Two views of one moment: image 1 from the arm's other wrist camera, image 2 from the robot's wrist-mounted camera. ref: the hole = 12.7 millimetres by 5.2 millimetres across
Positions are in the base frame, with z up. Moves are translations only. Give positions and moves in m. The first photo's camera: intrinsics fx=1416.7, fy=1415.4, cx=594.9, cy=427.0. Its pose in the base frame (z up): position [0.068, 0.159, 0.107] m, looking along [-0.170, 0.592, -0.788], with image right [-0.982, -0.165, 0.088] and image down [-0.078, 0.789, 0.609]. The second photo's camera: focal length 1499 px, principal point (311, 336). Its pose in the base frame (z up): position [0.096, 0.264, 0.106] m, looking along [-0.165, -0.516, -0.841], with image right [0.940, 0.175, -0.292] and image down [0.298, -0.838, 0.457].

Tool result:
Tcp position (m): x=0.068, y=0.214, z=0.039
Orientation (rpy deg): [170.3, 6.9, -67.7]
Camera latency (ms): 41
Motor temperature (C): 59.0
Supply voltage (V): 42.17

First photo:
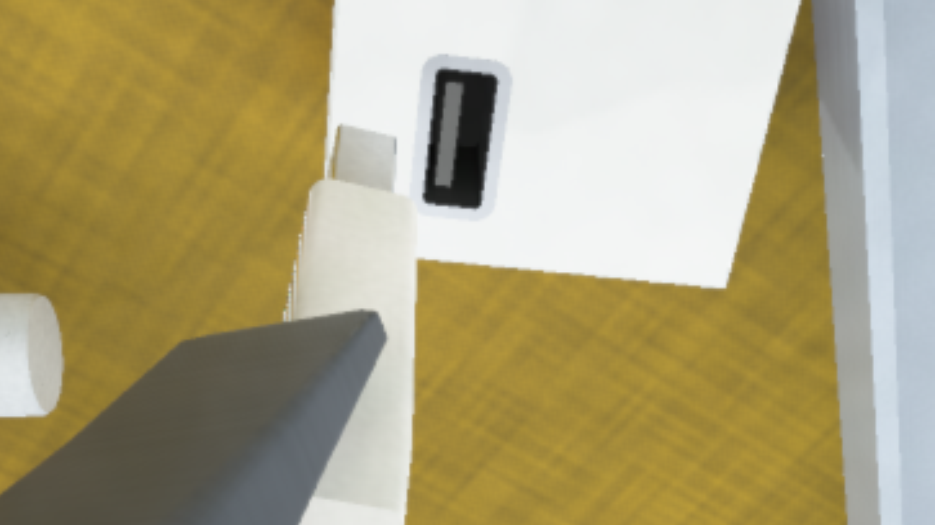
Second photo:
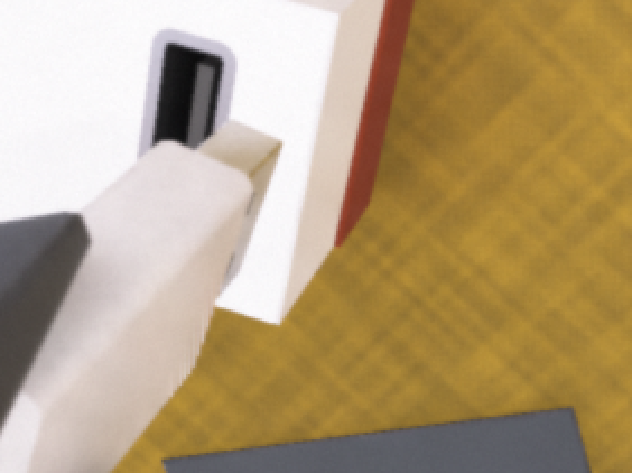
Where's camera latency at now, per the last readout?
41 ms
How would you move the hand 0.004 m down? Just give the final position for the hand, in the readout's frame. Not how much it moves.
x=0.068, y=0.214, z=0.035
